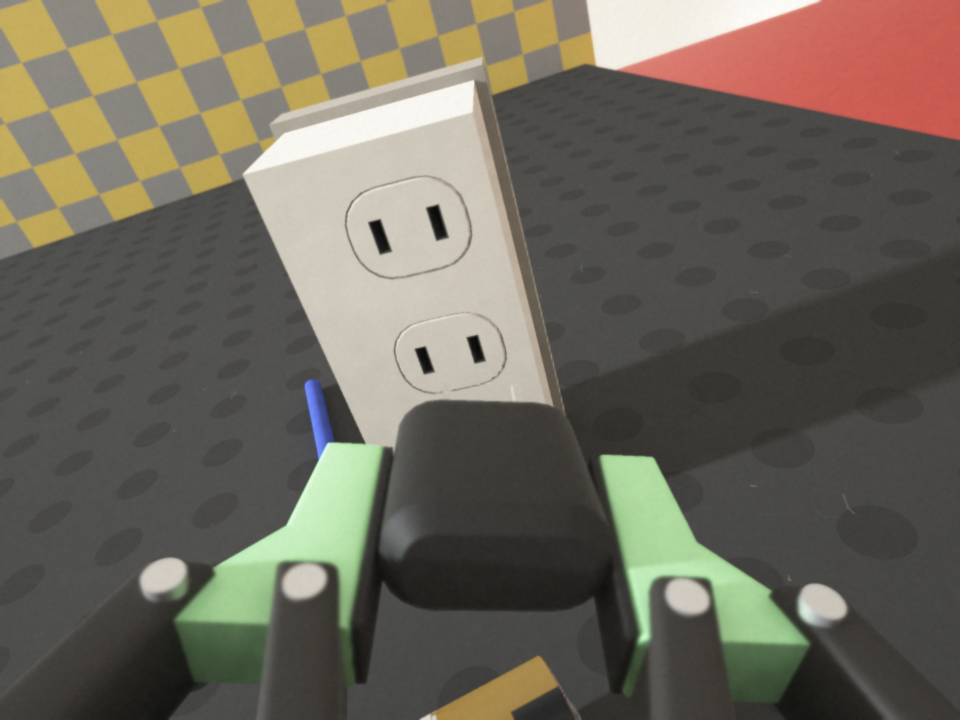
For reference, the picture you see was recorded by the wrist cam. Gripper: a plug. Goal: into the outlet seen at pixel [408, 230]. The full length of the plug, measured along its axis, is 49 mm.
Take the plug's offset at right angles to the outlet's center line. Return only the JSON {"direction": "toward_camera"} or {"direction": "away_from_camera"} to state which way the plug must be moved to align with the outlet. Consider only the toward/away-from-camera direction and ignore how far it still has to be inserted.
{"direction": "toward_camera"}
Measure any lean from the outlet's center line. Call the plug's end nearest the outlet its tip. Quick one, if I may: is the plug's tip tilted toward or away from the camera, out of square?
Away
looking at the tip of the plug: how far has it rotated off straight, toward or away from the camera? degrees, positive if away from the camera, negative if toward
+11°
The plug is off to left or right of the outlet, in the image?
Right
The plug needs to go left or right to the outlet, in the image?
Left
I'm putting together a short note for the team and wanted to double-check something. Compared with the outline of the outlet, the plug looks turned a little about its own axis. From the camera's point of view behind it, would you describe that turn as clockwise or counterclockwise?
Clockwise
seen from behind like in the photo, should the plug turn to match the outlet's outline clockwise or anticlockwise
anticlockwise
